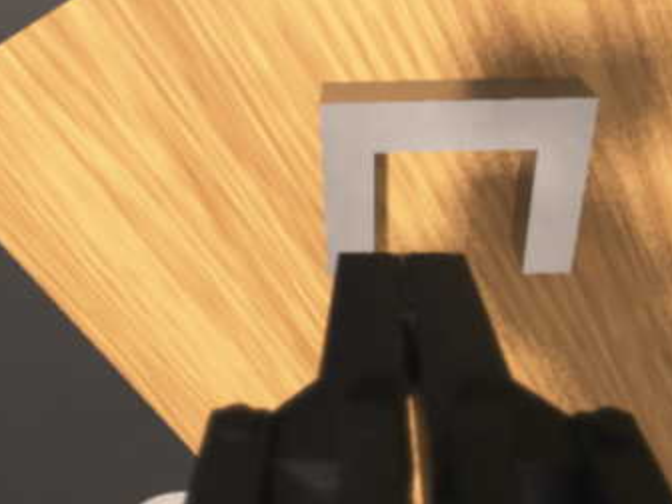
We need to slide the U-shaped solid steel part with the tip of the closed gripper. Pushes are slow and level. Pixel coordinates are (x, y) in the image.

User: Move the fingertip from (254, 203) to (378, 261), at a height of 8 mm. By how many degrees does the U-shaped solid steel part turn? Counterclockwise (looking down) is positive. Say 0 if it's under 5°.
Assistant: 24
